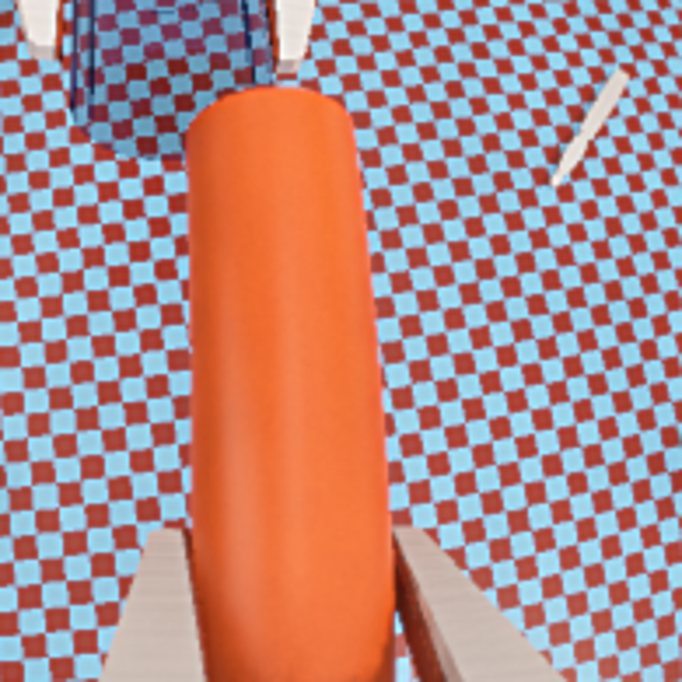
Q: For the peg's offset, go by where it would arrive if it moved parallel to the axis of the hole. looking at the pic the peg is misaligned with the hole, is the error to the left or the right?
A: to the right
